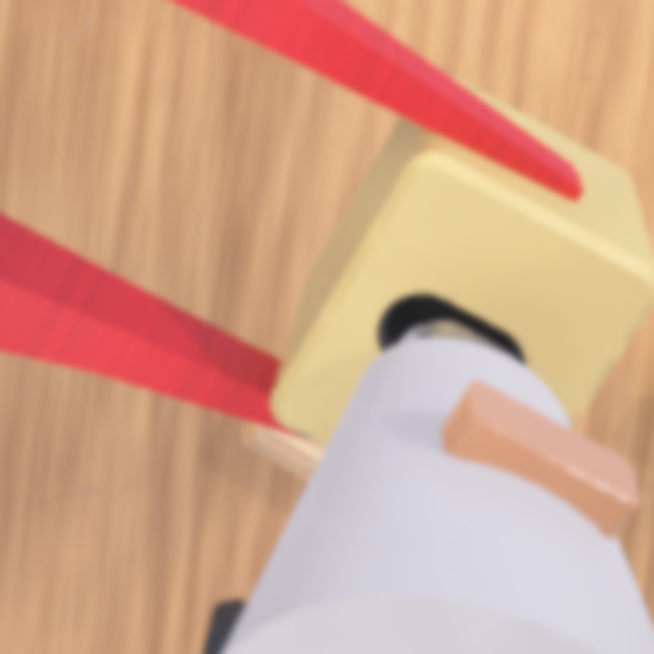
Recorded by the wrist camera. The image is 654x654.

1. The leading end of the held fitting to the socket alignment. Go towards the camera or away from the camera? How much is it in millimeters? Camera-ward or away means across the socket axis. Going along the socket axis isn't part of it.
0.2 mm towards
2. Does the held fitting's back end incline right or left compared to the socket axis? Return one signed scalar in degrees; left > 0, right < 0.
-1
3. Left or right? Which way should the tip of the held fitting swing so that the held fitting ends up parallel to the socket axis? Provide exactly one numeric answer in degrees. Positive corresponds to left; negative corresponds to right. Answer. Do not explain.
-1
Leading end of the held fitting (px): [464, 357]
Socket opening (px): [451, 349]
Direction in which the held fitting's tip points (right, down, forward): [0.00, -0.33, 0.94]
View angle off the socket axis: 25°
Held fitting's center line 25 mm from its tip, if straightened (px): [463, 438]
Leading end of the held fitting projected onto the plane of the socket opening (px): [465, 351]
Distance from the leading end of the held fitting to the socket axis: 2.1 mm
